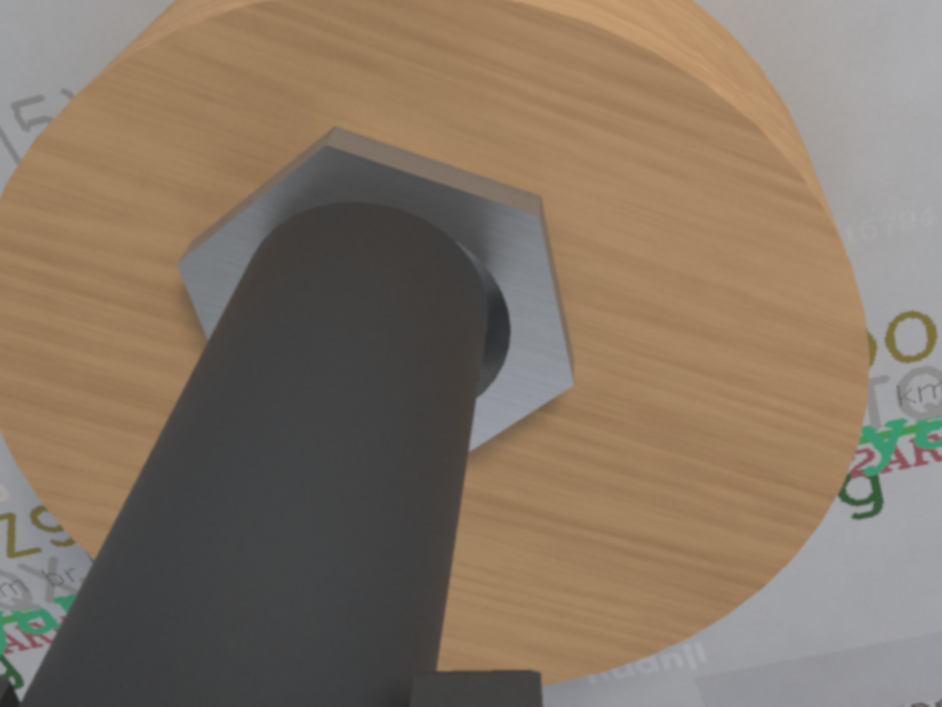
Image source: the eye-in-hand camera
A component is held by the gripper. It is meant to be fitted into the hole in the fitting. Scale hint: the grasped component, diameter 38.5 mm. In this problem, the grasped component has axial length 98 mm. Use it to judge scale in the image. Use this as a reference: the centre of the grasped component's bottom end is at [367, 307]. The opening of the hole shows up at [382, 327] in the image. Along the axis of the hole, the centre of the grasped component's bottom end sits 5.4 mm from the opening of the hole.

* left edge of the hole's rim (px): [254, 291]
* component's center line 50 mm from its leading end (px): [290, 547]
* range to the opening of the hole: 18.4 cm
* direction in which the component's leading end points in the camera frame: [-0.01, -0.51, 0.86]
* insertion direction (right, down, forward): [-0.01, -0.51, 0.86]
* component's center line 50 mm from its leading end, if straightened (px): [290, 547]
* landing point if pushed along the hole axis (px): [373, 288]
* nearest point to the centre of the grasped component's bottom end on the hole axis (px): [377, 346]

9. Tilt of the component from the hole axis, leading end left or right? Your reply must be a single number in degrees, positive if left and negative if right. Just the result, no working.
0

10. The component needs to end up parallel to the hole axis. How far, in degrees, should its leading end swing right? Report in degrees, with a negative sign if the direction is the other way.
0

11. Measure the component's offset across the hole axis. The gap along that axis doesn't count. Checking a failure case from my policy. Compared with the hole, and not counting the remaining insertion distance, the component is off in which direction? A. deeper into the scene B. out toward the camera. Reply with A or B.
B

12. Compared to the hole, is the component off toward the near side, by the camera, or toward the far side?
Toward the near side, 7.0 mm.
